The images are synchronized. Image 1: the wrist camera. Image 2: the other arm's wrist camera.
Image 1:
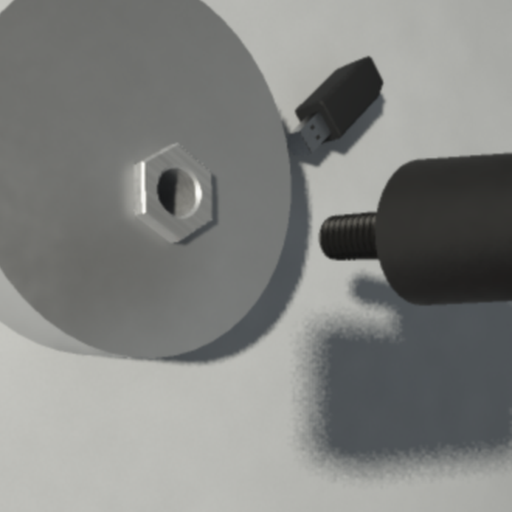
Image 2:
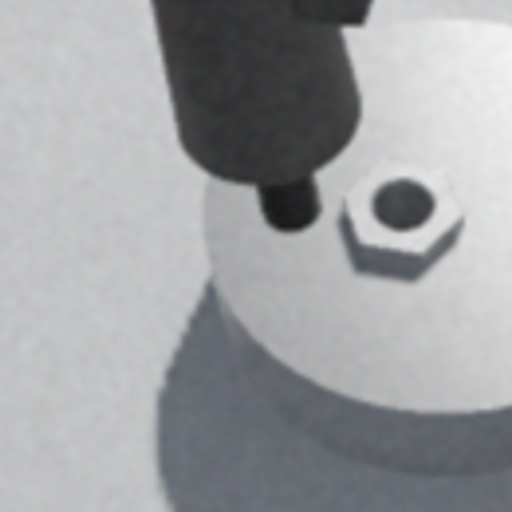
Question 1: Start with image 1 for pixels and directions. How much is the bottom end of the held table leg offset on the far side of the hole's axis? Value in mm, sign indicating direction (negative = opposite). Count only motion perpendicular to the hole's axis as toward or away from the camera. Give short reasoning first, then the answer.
Image 1: tip at [333, 238], hole at [179, 191]
Image 2: tip at [292, 211], hole at [402, 205]
Let g be the gap along the axis, d the offset away from image 1's camera, and s the offset downward in image 1
s ≈ 17.1 mm
In image 1 it looks 29.8 mm out along the axis: 0.61 g + 0.79 d - 0.07 s = 29.8
In image 2 it looks -0.3 mm out along the axis: 0.6 g - 0.8 d + 0.03 s = -0.3
Solving: g = 25.1 mm, d = 19.8 mm
So: 19.8
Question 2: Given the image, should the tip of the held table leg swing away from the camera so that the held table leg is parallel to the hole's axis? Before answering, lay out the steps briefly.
Tip at [333, 238]
30 mm back along its center line: [457, 230]
If it were straight, that would be at [460, 220]
The difference has a component of 4.3 px towards the camera
At about 3.19 px/mm, that's 4.3 / 3.19 = 1.3 mm
Its back end leans asin(1.3 / 30) = 2° that way, so its tip points away from the camera
So: No
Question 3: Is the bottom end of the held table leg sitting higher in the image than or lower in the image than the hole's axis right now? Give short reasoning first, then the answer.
Tip at [333, 238], hole at [179, 191]
Gap along the axis ≈ 25.3 mm
Pushed straight in, it lands at [254, 249]
Its miss has a component of 71.7 px down in the image
Scale that way ≈ 4.2 px/mm
Offset = 71.7 / 4.2 = 17.1 mm
So: Lower
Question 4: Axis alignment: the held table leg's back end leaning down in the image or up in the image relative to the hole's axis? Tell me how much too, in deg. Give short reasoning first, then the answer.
Tip at [333, 238]
30 mm back along its center line: [457, 230]
If it were straight, that would be at [460, 220]
The difference has a component of 9.6 px down in the image
At about 5.46 px/mm, that's 9.6 / 5.46 = 1.8 mm
Its back end leans asin(1.8 / 30) = 3° that way, so its tip points up in the image
So: Down, 3 deg
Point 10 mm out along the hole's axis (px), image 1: [206, 184]
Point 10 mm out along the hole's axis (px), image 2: [401, 171]
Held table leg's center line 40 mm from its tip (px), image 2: [248, 28]
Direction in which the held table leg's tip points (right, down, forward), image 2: [0.05, 0.53, 0.85]
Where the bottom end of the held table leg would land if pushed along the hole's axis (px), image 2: [306, 297]
